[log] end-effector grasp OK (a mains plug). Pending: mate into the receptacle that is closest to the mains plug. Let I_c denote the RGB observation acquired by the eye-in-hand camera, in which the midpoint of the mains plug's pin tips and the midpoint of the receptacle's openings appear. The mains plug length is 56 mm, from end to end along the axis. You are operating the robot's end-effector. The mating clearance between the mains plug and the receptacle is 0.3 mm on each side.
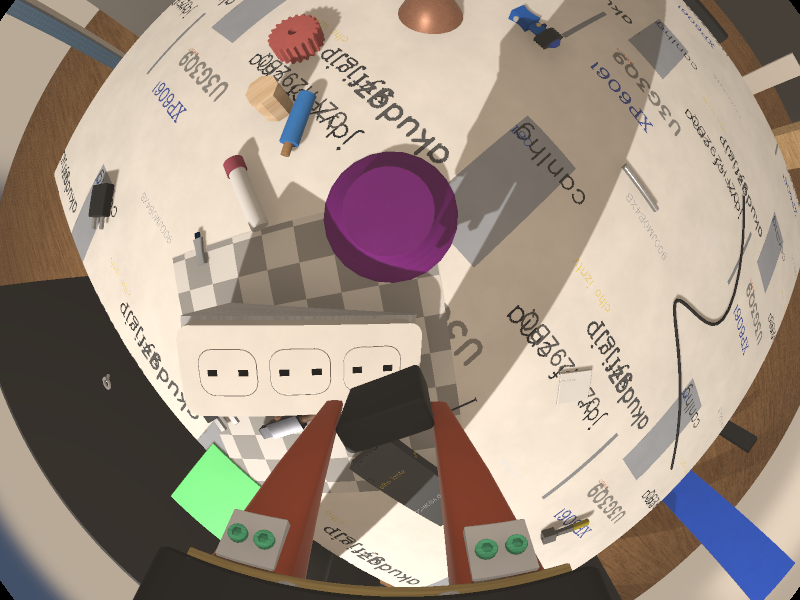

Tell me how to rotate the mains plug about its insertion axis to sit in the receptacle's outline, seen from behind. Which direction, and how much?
Clockwise, 25 degrees
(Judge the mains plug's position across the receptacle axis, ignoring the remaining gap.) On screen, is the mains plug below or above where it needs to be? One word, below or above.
above
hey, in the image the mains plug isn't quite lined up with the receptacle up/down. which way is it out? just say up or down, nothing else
up
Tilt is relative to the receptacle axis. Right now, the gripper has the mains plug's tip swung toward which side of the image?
Right
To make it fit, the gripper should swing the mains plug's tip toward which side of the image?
Left
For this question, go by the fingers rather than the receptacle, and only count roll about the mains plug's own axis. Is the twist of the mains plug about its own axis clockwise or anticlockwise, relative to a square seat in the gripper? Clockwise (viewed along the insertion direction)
Anticlockwise
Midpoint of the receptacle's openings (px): [372, 369]
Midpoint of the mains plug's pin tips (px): [389, 377]
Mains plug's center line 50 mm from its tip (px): [384, 422]
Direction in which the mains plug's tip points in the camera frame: [0.00, -0.14, 0.99]
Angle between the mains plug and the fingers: 10°
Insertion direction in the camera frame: [-0.35, -0.13, 0.93]
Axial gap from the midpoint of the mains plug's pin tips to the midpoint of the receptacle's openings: 39.4 mm
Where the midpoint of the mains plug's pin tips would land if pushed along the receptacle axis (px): [371, 356]
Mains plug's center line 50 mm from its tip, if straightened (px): [425, 418]
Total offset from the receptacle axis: 9.1 mm
